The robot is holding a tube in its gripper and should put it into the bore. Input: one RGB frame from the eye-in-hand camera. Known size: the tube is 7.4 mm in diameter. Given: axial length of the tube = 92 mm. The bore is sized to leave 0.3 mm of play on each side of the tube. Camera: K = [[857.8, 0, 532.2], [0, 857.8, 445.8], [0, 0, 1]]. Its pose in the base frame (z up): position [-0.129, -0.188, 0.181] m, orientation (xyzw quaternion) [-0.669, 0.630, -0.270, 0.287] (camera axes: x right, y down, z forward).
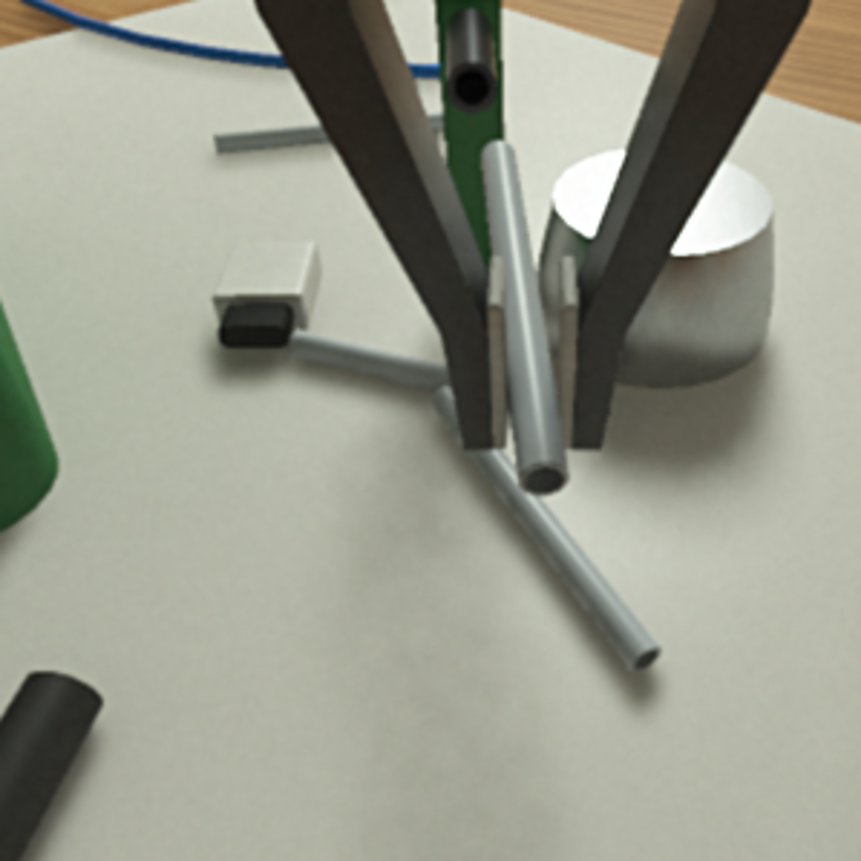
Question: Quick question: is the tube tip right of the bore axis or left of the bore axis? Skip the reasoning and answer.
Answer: right
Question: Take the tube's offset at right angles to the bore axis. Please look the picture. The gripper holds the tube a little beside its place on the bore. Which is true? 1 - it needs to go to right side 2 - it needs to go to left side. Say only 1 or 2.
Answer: 2
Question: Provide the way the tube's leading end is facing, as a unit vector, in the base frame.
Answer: [0.99, 0.16, 0.05]
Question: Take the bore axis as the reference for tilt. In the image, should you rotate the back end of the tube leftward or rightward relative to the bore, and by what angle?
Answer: Leftward, 2°
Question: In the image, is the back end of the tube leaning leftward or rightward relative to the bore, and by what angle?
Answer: Rightward, 2°
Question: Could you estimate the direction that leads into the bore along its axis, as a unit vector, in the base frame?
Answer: [0.99, 0.13, 0.00]
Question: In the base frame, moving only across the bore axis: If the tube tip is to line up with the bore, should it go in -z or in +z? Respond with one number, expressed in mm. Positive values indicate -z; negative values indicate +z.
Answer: -5.8
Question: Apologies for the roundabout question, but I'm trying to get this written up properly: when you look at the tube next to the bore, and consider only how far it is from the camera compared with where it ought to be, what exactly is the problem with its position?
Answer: It's too far from the camera
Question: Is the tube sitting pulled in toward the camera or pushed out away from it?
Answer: Pushed out away from the camera, 5.9 mm.
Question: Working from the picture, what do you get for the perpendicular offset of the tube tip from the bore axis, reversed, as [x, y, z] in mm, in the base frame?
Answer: [-0.7, 5.1, 5.8]
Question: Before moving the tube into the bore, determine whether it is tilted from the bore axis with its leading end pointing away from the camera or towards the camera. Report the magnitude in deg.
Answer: 3 deg towards
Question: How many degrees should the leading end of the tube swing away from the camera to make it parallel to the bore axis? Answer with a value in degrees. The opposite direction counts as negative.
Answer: 3
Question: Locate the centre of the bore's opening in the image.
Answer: (471, 88)
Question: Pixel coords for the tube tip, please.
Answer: (498, 157)
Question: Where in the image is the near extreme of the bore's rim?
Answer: (470, 70)
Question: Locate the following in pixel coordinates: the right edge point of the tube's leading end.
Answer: (516, 156)
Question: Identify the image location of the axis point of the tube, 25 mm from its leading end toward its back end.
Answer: (507, 221)
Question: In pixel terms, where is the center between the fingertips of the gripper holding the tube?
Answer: (532, 422)
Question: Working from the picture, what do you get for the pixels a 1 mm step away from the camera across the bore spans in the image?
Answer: 4.5
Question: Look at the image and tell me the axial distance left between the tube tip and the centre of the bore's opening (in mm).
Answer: 23.3
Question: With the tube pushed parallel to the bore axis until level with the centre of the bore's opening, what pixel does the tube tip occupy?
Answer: (495, 112)
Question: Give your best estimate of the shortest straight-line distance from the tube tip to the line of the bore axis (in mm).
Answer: 7.7
